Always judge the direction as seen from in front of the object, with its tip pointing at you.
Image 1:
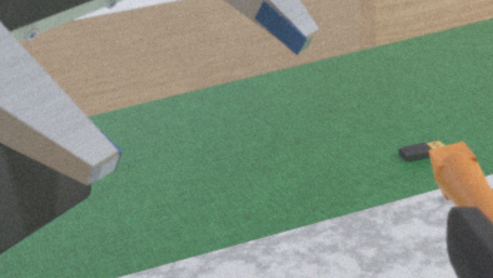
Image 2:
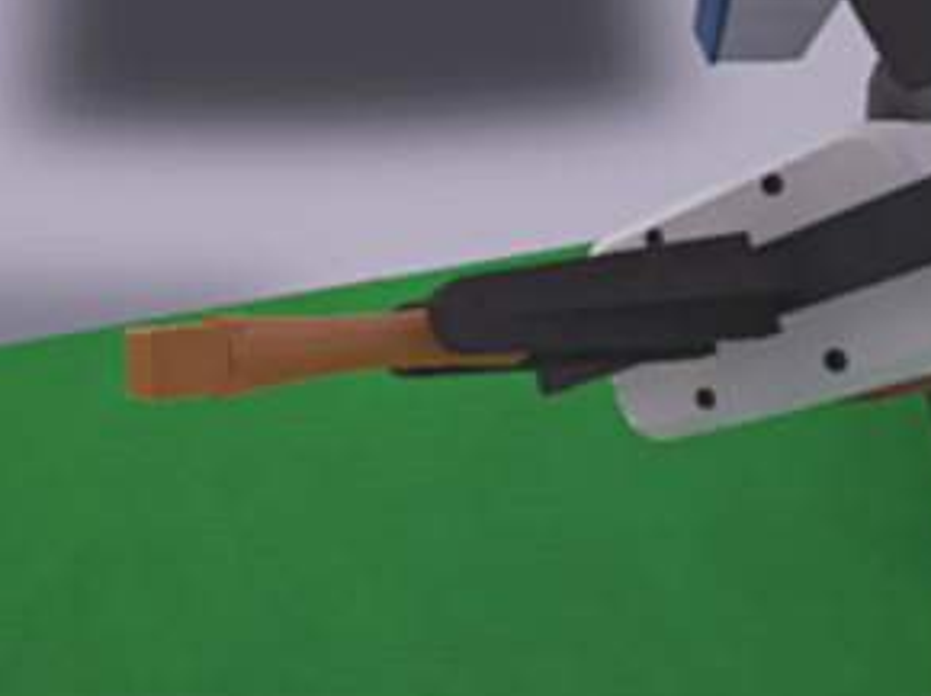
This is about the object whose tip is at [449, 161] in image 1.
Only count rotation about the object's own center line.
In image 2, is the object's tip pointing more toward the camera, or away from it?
toward
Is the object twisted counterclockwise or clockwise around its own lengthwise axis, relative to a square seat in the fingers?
clockwise
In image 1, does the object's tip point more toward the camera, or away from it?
away
